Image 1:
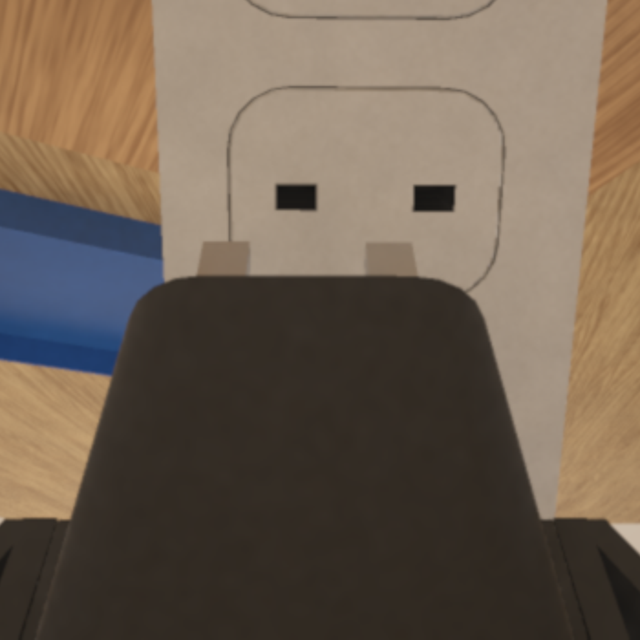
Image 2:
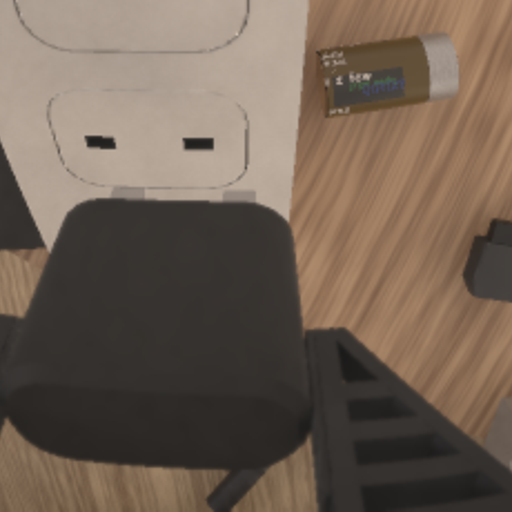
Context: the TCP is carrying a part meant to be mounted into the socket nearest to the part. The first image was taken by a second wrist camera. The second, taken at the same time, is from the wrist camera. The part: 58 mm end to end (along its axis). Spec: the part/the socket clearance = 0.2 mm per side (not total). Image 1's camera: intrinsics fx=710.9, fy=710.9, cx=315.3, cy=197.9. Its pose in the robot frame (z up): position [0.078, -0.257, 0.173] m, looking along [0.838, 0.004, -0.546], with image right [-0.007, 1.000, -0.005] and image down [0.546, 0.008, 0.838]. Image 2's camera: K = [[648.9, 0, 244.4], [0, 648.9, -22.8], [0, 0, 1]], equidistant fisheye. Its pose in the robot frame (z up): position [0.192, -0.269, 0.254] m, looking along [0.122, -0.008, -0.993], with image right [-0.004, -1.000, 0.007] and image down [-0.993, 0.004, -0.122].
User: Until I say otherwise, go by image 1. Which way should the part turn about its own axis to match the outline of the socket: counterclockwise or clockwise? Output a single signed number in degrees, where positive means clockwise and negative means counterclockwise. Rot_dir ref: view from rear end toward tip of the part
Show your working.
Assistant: Across its tip, its midline runs from (204, 250) to (410, 251)
Matched to the socket, that would run from (204, 250) to (410, 251)
So it's rolled about 0°
So: 0
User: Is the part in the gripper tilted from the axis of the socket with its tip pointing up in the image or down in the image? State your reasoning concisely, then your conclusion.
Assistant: Tip at (307, 250)
30 mm back along its center line: (306, 435)
If it were straight, that would be at (304, 345)
The difference has a component of 100.9 px down in the image
At about 9.08 px/mm, that's 100.9 / 9.08 = 11.1 mm
Its rear end leans asin(11.1 / 30) = 22° that way, so its tip points up in the image
So: Up
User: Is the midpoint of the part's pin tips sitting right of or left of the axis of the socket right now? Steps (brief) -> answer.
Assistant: Tip at (307, 250), socket at (365, 197)
Gap along the axis ≈ 16.5 mm
Pushed straight in, it lands at (308, 219)
Its miss has a component of 56.4 px left
Scale that way ≈ 6.26 px/mm
Offset = 56.4 / 6.26 = 9.0 mm
So: Left
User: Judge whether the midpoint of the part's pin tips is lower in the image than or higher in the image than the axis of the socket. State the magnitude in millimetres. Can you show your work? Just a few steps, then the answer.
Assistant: Tip at (307, 250), socket at (365, 197)
Gap along the axis ≈ 16.5 mm
Pushed straight in, it lands at (308, 219)
Its miss has a component of 21.5 px down in the image
Scale that way ≈ 6.07 px/mm
Offset = 21.5 / 6.07 = 3.5 mm
So: Lower, 3.5 mm
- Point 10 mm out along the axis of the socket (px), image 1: (369, 213)
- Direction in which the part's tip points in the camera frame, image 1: [-0.01, -0.58, 0.82]
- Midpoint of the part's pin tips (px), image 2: (184, 196)
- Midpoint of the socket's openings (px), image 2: (149, 143)
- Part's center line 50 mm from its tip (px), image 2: (156, 390)
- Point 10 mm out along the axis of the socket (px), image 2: (144, 180)
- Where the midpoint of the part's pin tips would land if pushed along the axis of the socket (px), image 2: (188, 133)
